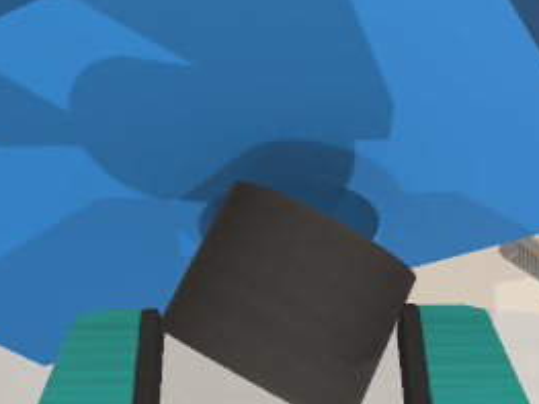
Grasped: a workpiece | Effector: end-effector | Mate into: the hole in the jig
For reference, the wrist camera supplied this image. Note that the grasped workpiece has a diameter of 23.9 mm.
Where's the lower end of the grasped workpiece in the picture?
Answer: (322, 231)

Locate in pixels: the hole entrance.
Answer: (288, 227)

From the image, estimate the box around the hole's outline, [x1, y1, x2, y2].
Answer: [197, 179, 379, 268]

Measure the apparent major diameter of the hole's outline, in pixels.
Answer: 181

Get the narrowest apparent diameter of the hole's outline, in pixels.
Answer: 89

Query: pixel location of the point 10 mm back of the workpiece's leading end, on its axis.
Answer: (283, 311)

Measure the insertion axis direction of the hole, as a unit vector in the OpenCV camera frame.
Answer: [-0.01, -0.74, 0.67]

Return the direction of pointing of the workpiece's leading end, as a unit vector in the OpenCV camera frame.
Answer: [0.46, -0.82, 0.33]

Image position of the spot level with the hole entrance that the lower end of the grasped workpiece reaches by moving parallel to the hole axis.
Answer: (319, 173)

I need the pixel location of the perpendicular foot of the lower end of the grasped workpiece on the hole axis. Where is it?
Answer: (290, 282)

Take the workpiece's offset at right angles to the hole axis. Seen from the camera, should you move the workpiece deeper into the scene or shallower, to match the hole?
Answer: Deeper

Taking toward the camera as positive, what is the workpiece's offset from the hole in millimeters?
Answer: 13.1 mm

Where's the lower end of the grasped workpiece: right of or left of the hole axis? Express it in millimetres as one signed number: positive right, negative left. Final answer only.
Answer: 4.2

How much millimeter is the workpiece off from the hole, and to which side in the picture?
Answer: 4.2 mm to the right

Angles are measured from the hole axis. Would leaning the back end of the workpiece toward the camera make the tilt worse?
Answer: No

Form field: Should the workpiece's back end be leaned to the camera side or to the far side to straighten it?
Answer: The back end should be leaned 19.1° to the camera side.
